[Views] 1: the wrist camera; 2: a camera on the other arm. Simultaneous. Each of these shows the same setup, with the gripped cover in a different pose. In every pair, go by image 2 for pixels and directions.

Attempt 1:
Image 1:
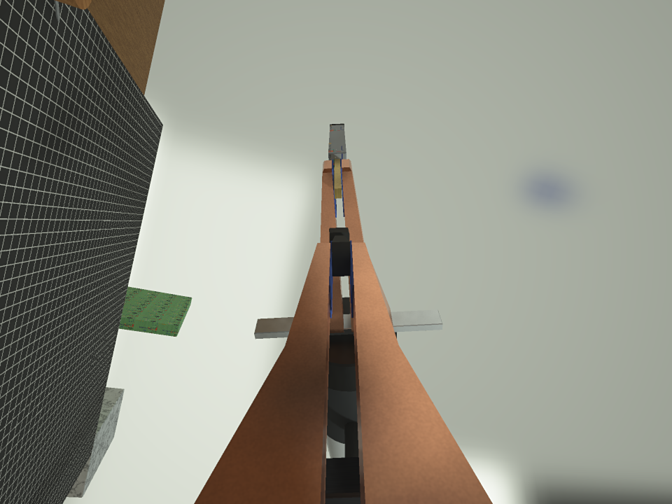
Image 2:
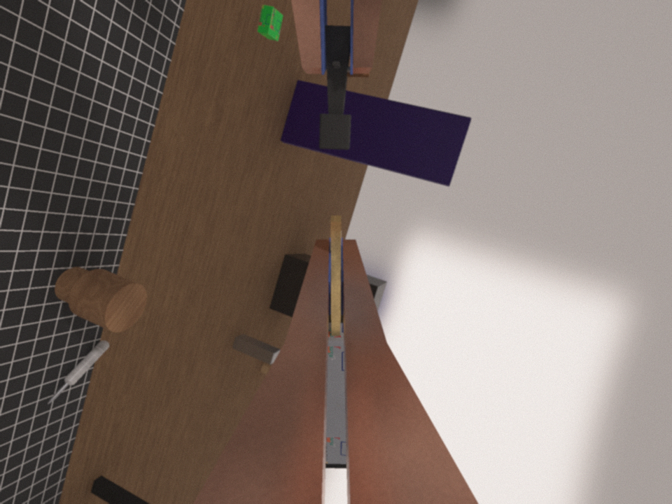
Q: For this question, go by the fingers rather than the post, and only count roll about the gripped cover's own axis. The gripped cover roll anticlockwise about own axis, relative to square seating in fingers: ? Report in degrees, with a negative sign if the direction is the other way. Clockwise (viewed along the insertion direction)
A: 0
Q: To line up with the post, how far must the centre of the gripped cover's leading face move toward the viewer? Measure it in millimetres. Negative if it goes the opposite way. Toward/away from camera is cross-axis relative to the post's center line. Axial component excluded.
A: -11.2
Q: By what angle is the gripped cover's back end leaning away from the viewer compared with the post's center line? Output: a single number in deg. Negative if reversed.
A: 13
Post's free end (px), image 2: (336, 218)
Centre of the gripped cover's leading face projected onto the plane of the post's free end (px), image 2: (334, 232)

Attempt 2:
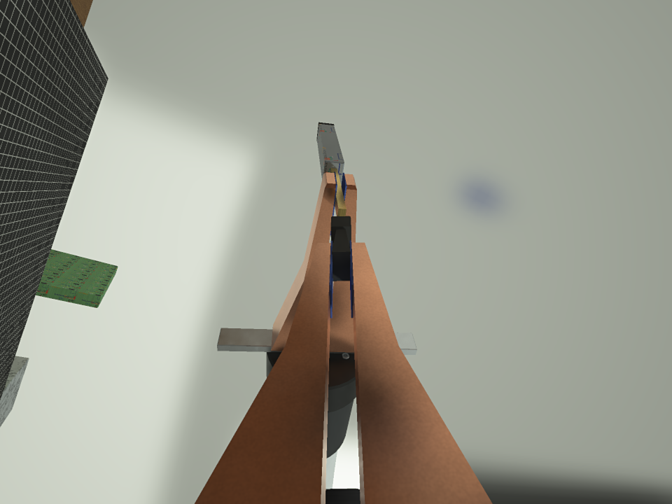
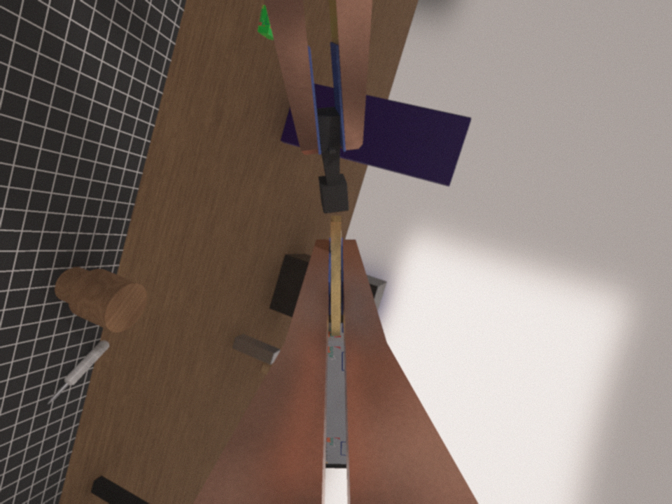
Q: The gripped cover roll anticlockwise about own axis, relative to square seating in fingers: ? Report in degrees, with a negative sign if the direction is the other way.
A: 0
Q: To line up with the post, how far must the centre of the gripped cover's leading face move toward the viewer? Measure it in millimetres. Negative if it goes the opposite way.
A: -3.1
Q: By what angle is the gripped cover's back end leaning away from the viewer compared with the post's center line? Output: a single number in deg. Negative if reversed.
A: -2
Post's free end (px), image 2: (336, 218)
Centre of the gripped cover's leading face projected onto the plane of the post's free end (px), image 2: (334, 222)

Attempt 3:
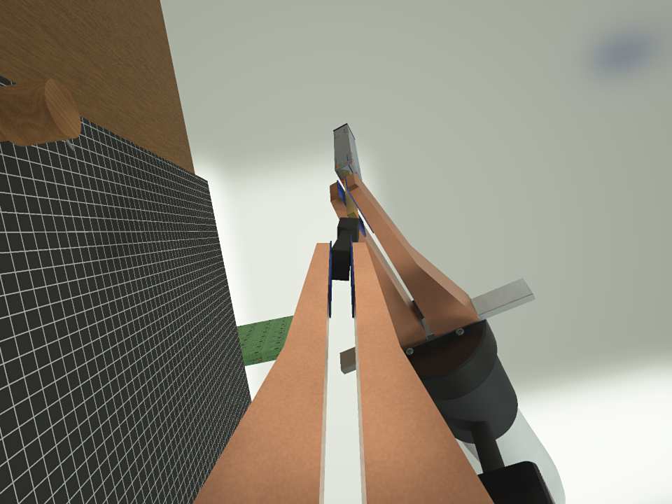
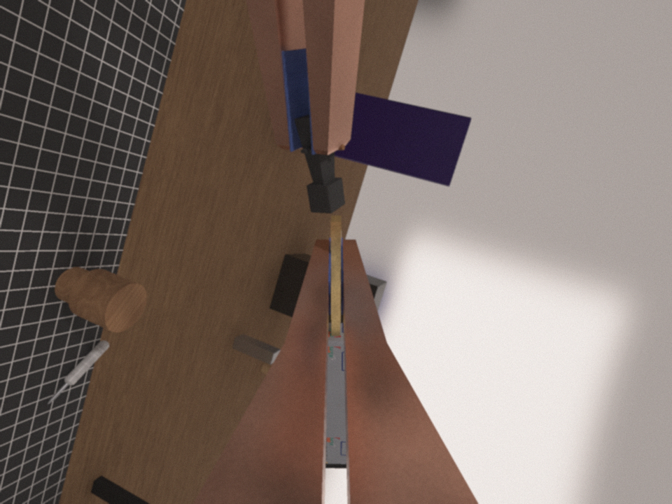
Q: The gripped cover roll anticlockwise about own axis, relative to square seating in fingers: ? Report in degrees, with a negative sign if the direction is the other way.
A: 0
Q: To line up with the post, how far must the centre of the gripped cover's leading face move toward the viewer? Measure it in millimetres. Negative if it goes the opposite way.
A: -1.4
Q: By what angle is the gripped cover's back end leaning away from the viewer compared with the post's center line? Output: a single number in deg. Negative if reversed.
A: 5
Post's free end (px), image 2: (336, 218)
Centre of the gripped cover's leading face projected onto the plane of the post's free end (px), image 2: (328, 220)
